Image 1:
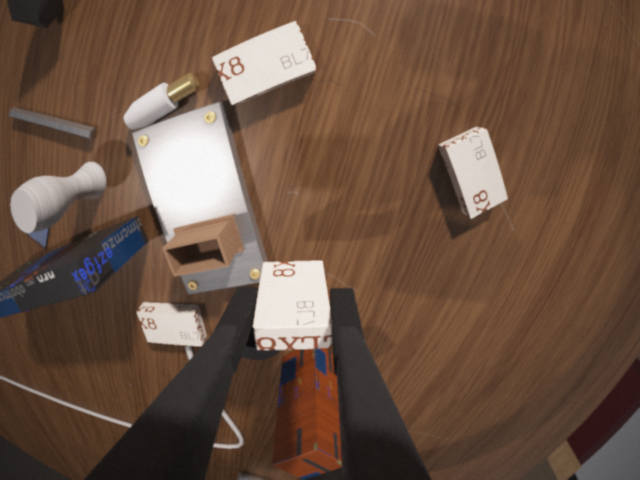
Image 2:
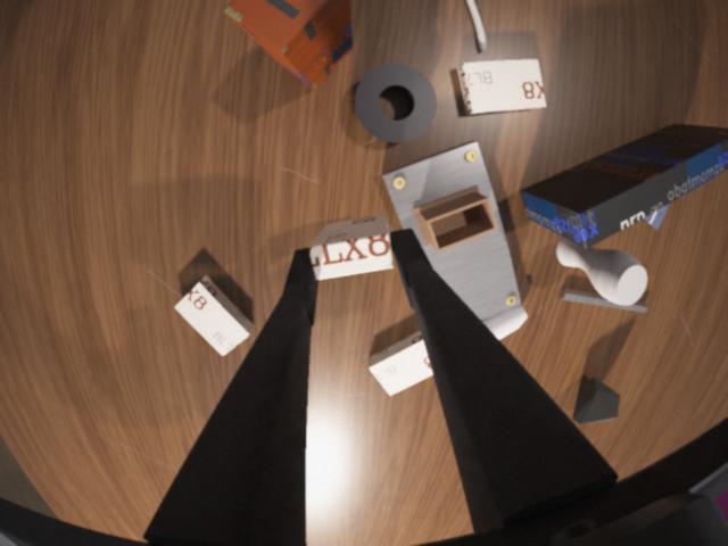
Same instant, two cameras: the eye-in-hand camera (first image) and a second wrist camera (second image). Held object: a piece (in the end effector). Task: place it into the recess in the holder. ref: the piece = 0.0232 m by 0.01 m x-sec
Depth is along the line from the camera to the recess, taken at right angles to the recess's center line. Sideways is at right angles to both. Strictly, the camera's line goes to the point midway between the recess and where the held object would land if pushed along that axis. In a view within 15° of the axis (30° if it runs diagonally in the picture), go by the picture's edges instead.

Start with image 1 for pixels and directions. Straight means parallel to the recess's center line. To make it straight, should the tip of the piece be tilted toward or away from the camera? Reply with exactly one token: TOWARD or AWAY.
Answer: AWAY
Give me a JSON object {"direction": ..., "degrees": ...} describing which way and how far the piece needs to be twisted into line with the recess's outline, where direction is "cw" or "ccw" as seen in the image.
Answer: {"direction": "ccw", "degrees": 12}
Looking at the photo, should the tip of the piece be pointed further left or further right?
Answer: It should be pointed further right.
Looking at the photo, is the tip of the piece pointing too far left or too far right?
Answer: It's pointing too far left.
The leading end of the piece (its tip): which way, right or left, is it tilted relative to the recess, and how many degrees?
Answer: Left, 4°
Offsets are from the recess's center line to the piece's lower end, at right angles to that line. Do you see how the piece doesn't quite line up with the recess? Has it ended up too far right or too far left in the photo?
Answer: It's ended up too far right.
